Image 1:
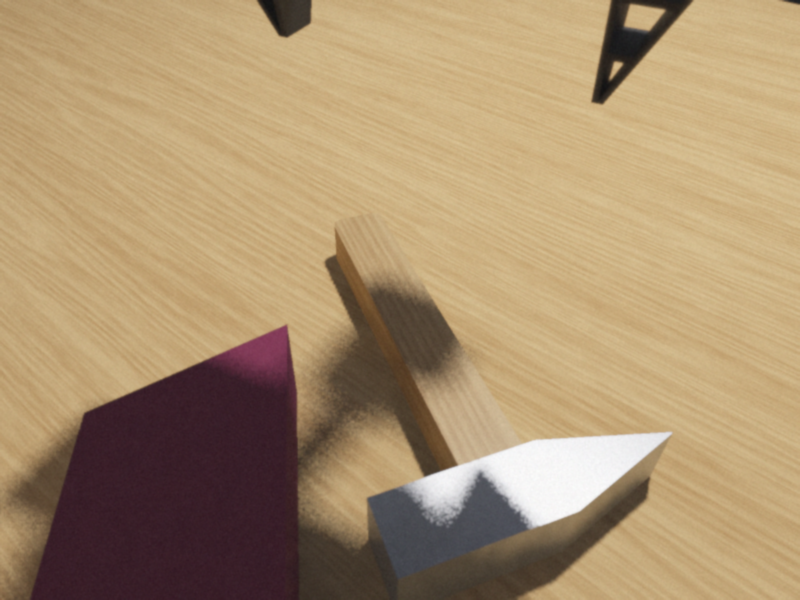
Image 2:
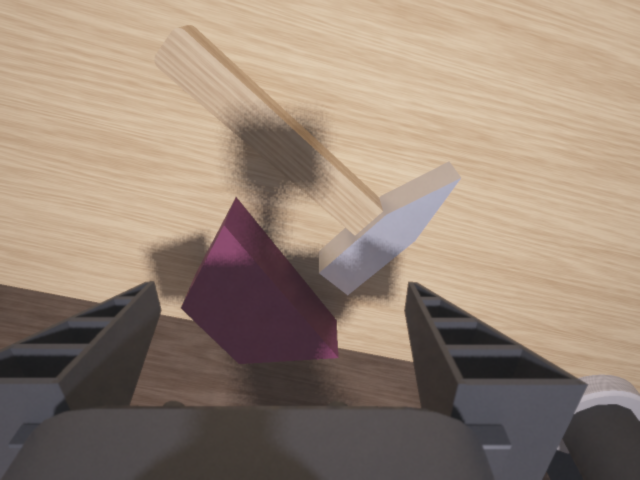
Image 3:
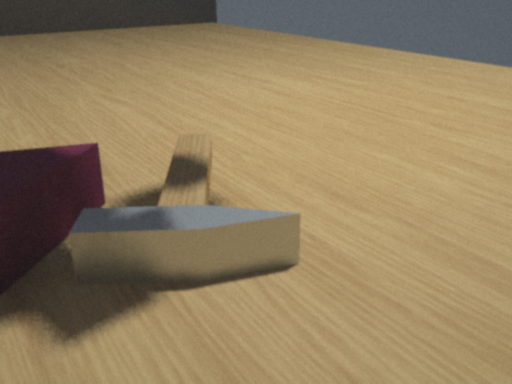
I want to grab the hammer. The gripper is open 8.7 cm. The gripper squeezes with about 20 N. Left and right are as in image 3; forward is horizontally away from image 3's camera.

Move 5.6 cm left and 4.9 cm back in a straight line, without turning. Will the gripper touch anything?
No
